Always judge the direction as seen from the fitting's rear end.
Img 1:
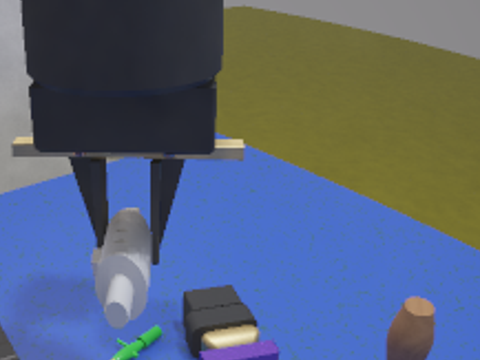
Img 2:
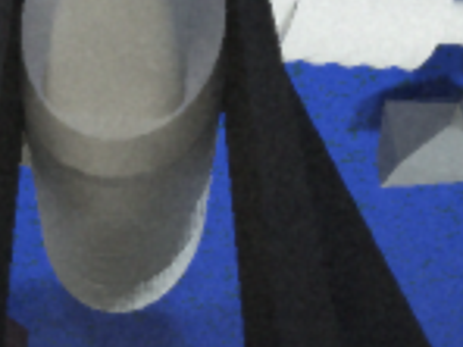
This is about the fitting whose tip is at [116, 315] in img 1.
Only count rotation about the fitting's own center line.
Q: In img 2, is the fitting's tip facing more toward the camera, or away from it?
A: Away

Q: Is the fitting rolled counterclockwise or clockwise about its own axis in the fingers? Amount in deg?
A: 6° clockwise
